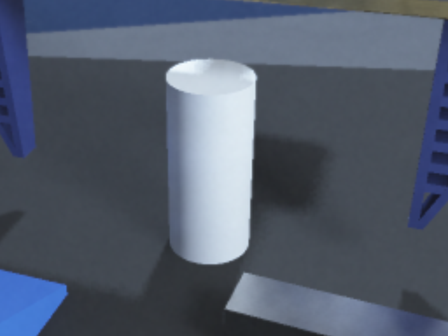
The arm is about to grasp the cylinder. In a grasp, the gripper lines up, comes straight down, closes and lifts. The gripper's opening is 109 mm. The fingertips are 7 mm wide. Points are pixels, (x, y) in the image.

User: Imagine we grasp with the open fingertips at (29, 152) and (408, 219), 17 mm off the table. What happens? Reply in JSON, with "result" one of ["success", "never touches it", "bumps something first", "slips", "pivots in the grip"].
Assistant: {"result": "success"}
